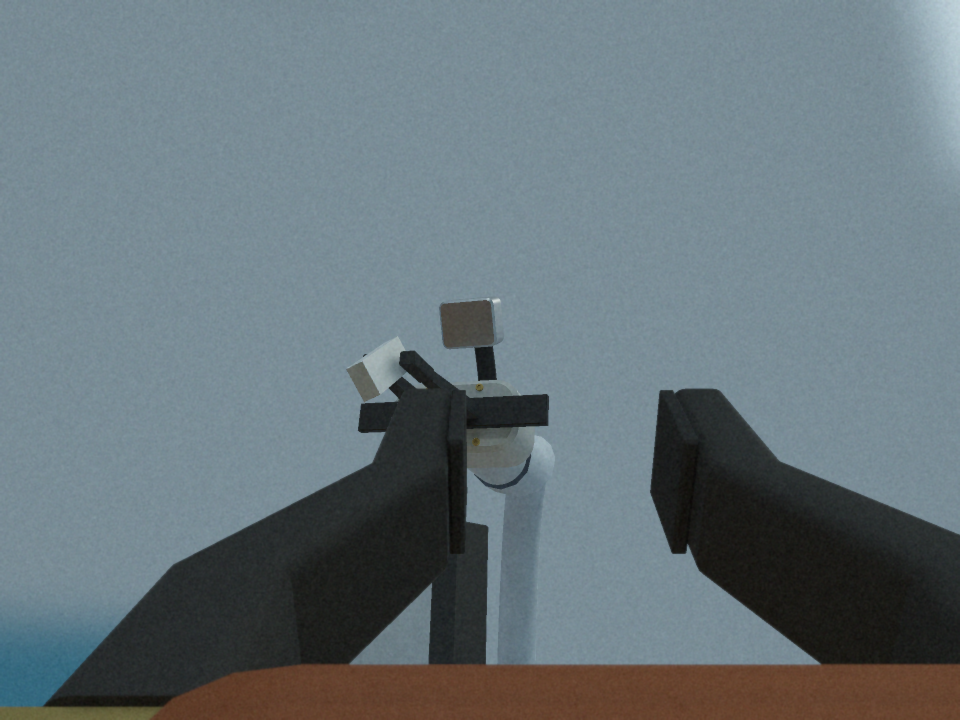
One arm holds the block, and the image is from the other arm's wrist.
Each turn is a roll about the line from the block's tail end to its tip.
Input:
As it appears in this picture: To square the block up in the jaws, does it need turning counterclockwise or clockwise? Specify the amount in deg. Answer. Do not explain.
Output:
clockwise, 20°

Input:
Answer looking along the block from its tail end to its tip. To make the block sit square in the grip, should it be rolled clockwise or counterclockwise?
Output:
counterclockwise
